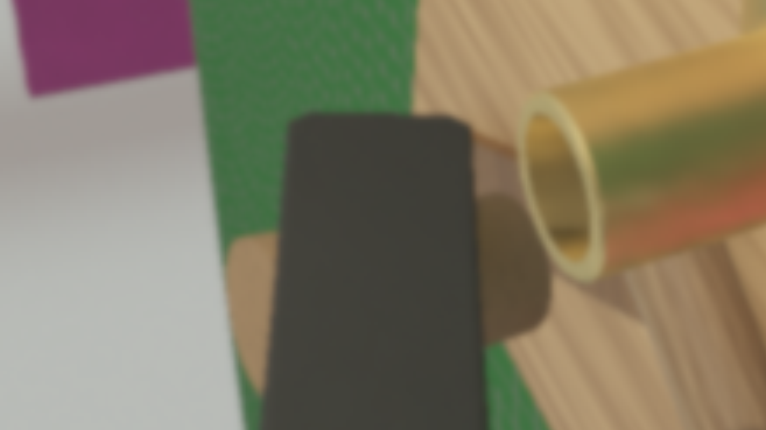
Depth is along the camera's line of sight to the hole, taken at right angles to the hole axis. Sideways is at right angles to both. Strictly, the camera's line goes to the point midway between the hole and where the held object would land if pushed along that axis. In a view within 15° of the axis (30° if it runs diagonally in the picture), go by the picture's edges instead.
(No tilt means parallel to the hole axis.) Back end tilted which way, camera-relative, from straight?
Toward the camera.
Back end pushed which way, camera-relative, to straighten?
Away from the camera.
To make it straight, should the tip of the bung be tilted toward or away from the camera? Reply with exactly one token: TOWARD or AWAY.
TOWARD
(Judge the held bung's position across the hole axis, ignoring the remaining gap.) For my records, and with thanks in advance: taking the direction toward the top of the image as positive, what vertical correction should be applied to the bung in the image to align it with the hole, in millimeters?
+5.3 mm
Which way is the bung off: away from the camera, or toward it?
toward
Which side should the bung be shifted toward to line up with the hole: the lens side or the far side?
the far side
